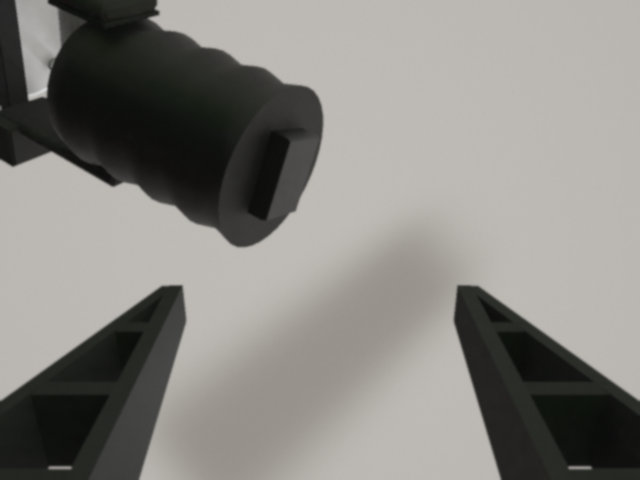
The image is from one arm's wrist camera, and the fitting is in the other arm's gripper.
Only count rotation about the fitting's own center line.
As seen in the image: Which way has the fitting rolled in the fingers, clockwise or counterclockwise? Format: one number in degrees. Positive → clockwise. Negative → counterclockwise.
17

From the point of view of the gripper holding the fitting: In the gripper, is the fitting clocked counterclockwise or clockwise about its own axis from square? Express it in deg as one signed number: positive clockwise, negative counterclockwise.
-17

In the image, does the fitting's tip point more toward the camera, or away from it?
Toward

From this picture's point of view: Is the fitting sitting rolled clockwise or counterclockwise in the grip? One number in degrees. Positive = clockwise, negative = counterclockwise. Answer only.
17

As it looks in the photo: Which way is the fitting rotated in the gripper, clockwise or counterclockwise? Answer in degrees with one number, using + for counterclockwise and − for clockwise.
-17
